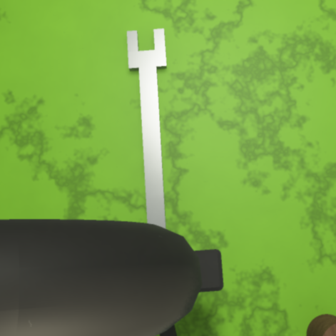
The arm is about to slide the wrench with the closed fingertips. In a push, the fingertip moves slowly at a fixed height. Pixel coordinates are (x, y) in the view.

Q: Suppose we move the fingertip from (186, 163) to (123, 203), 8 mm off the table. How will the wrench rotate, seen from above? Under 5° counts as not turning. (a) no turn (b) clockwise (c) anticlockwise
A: b

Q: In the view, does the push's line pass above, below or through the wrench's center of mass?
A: Below it

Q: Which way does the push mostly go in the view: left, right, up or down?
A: left
